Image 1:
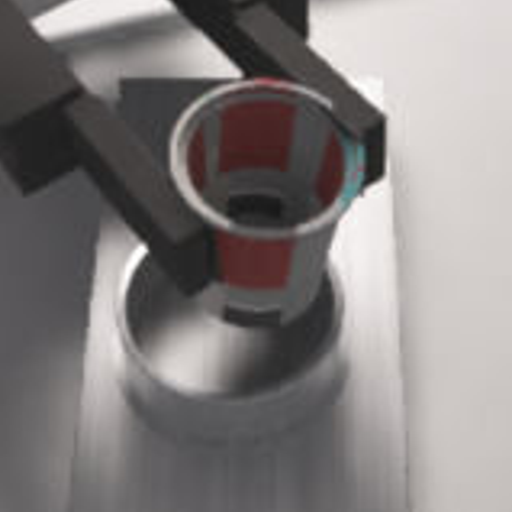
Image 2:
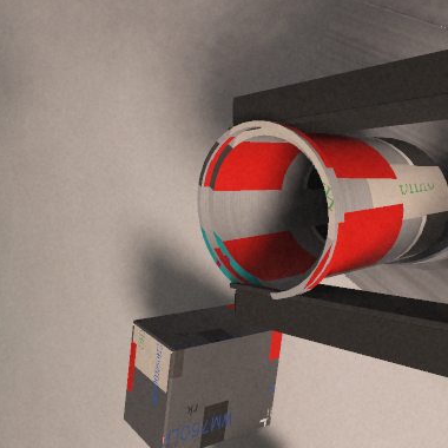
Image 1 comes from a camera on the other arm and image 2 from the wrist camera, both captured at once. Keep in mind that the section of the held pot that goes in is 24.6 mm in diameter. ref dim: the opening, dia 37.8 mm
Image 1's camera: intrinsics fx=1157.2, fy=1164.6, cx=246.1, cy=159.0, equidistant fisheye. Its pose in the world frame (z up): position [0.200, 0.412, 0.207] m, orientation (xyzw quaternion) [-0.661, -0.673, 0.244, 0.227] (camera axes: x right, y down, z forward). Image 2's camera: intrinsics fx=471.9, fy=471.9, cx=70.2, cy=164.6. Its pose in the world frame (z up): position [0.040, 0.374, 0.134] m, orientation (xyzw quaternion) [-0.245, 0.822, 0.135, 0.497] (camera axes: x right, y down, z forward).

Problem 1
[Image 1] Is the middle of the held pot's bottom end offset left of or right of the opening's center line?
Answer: right
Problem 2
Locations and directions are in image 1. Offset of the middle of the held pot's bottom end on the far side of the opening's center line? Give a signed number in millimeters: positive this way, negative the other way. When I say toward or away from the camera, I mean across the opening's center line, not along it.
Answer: 5.4
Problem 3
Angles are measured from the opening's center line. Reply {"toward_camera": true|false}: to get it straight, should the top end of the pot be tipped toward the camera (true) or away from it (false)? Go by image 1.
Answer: {"toward_camera": false}
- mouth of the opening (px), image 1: [229, 299]
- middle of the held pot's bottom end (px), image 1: [253, 269]
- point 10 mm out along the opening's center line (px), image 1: [227, 268]
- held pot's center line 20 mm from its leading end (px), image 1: [261, 206]
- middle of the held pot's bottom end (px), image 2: [381, 198]
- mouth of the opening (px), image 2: [372, 165]
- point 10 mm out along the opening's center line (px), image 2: [342, 164]
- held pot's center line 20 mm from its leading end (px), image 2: [311, 203]
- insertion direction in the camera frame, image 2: [0.88, 0.02, 0.47]
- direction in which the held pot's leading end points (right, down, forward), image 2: [0.91, -0.03, 0.41]
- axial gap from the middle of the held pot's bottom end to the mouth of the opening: 1.2 mm
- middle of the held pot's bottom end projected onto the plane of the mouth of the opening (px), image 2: [384, 198]
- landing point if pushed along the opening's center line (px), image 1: [253, 272]
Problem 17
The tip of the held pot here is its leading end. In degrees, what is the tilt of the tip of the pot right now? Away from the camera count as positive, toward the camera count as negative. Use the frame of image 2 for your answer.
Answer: -4°
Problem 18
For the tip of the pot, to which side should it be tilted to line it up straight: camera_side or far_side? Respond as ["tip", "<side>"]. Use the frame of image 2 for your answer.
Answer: ["tip", "far_side"]
